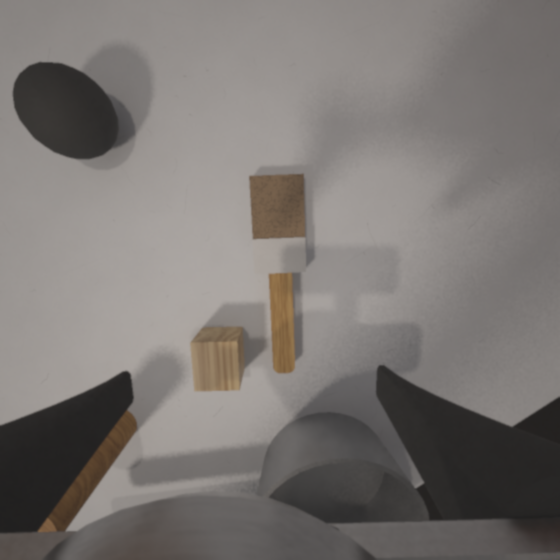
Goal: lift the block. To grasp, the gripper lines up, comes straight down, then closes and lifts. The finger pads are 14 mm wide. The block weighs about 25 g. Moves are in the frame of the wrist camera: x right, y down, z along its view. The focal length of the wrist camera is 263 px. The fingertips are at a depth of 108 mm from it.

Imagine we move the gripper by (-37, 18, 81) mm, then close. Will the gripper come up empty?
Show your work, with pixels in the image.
Open fingertips: (144, 365) and (284, 361)
Their height above the table: 34 mm
Way in: clear.
Between the pads: nothing. They close 3 mm short of it.
Answer: Yes

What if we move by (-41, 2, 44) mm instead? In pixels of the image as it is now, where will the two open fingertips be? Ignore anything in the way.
(103, 358) and (277, 354)

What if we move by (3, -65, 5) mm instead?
(146, 229) and (378, 225)

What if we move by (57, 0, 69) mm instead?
(275, 344) and (423, 341)
